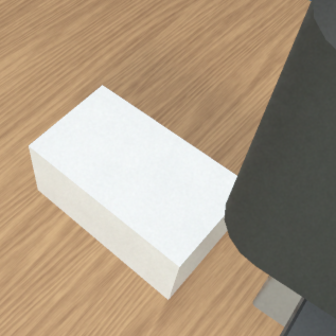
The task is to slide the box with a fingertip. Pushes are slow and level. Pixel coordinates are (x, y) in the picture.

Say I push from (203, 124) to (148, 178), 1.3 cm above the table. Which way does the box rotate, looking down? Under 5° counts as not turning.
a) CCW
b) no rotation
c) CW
b
